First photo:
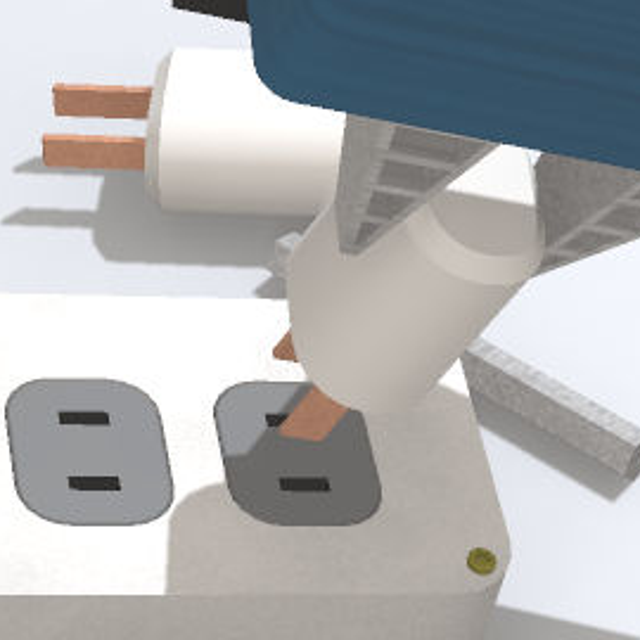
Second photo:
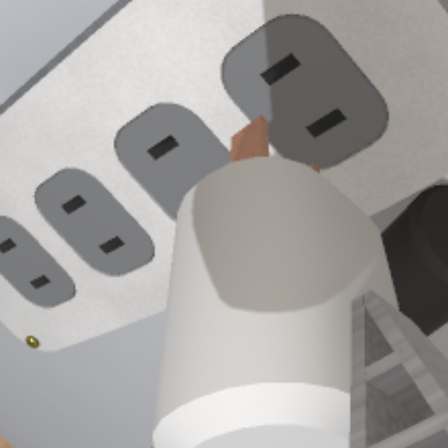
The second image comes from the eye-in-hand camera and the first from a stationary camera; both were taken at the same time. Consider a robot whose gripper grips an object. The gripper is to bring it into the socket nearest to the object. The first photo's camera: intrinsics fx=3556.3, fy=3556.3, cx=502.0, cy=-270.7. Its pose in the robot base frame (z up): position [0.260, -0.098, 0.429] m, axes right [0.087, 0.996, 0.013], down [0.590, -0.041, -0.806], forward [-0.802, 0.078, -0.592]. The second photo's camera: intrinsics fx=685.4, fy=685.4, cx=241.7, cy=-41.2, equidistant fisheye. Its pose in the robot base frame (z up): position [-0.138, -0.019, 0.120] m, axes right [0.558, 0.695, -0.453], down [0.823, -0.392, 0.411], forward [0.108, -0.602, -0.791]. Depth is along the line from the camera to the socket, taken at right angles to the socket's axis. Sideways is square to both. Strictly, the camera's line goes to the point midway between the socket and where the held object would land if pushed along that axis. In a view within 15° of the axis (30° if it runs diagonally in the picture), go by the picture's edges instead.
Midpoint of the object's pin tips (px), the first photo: [295, 396]
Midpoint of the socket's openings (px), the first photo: [297, 452]
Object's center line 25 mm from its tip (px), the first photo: [371, 305]
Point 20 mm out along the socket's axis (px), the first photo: [325, 354]
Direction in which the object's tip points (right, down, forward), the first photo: [-0.46, 0.63, 0.63]
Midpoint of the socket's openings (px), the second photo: [303, 96]
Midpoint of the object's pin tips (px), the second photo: [275, 151]
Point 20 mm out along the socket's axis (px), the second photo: [273, 159]
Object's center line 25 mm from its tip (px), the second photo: [283, 260]
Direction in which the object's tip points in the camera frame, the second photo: [0.00, -0.33, 0.94]
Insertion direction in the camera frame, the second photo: [0.30, -0.29, 0.91]
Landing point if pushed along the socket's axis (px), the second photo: [294, 112]
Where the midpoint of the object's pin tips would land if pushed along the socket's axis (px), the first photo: [277, 460]

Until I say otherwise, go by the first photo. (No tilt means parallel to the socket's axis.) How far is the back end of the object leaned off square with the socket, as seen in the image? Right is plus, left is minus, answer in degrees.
16°

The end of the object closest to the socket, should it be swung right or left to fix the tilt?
It should be swung right.

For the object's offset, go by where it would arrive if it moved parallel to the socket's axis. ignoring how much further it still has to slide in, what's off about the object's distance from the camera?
it's too close

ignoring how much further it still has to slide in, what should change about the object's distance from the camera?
make it farther

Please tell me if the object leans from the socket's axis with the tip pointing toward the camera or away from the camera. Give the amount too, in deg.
8° away

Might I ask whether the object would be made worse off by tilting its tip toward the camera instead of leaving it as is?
No
